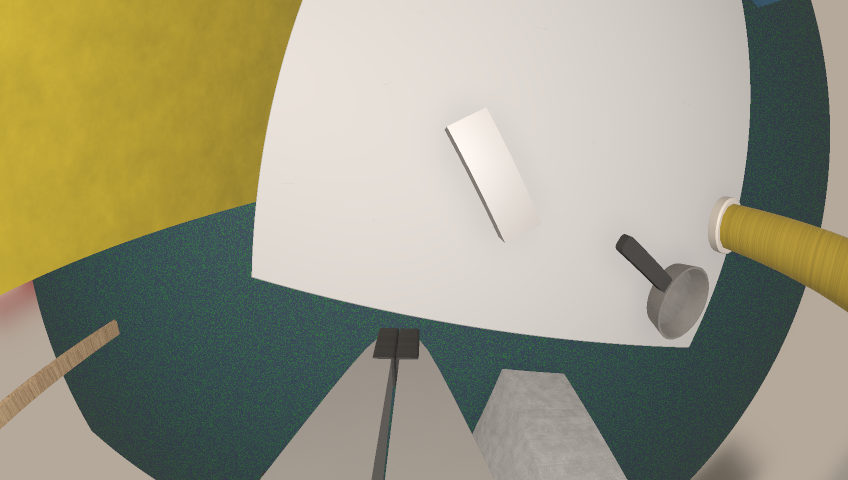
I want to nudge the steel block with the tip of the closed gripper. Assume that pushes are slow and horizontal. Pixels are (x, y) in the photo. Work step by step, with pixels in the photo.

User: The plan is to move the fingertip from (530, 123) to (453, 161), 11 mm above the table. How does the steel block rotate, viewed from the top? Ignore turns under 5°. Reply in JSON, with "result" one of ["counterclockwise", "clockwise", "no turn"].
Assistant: Center of mass: (494, 175)
Looking along the push, its line passes 31 mm right of the center of mass.
Pushing on the right turns it counterclockwise.
Answer: {"result": "counterclockwise"}
